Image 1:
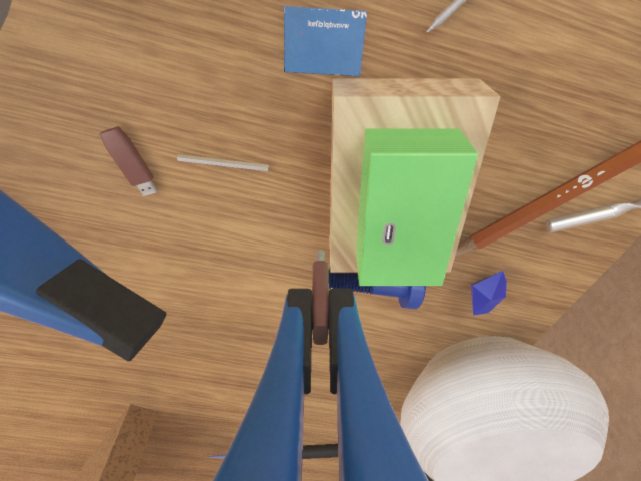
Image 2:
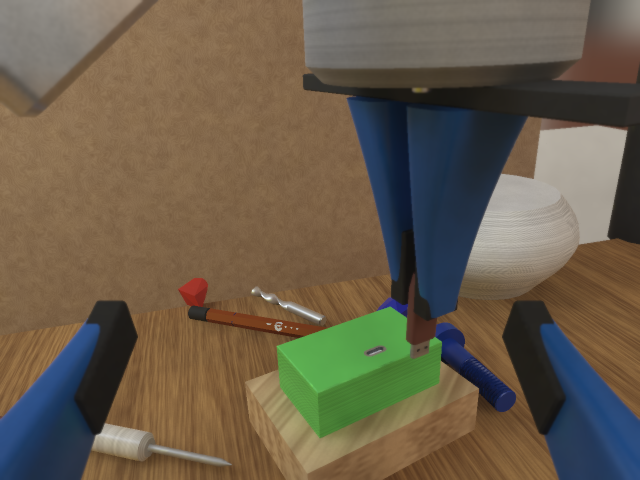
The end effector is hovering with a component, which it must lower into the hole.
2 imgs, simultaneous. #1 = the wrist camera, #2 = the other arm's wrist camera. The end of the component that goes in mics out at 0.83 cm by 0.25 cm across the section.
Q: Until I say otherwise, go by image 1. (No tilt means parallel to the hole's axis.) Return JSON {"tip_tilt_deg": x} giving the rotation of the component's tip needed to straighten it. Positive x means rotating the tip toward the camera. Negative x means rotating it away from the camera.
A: {"tip_tilt_deg": -2}
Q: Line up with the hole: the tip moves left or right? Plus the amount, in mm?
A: 26.5 mm right
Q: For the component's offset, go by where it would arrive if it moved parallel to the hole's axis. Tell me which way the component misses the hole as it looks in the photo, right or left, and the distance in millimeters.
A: Left, 26.5 millimeters
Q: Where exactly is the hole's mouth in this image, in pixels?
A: (388, 234)
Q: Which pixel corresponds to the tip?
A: (320, 258)
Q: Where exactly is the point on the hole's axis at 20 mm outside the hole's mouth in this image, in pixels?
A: (396, 268)
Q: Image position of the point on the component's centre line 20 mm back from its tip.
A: (320, 299)
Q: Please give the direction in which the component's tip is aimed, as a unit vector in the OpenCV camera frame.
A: [0.00, -0.64, 0.77]
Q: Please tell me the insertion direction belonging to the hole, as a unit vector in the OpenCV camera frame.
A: [0.00, -0.62, 0.79]
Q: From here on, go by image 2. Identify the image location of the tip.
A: (419, 354)
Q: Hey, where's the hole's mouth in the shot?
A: (375, 351)
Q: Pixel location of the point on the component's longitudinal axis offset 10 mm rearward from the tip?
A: (421, 331)
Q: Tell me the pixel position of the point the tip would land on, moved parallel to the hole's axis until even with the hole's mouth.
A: (417, 385)
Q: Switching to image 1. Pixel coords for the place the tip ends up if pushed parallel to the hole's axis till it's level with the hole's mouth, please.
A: (320, 235)
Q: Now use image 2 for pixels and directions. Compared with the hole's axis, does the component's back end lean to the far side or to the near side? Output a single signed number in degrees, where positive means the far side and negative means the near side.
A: 1
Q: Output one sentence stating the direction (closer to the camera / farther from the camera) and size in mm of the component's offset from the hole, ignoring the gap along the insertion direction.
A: The component is 20.4 mm closer to the camera.
